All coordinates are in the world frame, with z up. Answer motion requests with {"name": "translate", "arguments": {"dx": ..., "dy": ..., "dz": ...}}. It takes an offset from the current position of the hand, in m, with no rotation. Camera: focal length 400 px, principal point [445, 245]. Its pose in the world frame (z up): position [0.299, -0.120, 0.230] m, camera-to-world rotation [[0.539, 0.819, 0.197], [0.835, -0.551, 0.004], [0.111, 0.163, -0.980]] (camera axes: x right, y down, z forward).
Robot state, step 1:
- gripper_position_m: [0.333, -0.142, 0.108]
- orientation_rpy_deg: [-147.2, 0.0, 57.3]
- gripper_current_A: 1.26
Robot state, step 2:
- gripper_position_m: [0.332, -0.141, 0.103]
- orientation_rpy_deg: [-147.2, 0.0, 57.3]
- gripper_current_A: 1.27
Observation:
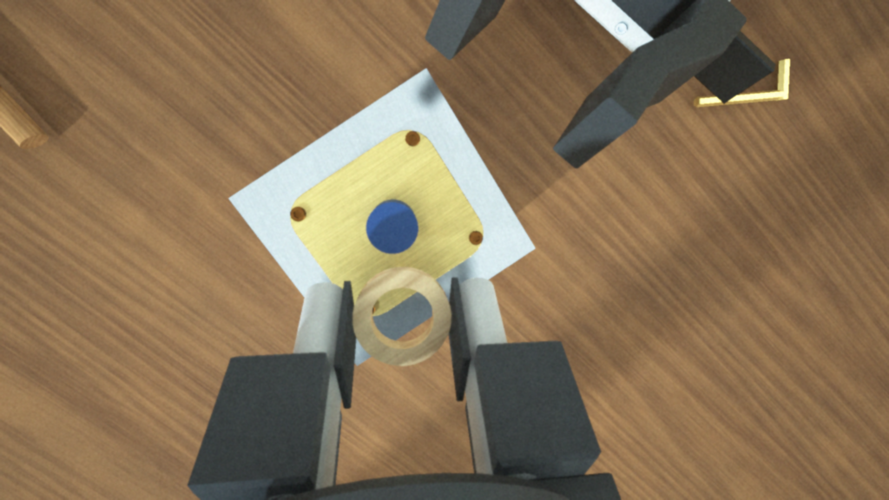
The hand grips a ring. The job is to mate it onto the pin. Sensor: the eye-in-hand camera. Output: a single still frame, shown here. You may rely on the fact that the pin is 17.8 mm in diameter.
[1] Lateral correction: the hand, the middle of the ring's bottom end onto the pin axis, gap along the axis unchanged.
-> {"name": "translate", "arguments": {"dx": -0.024, "dy": 0.012, "dz": 0.000}}

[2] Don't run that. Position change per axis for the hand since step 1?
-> [-0.001, 0.001, -0.005]

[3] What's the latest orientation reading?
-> [-147.2, 0.0, 57.3]
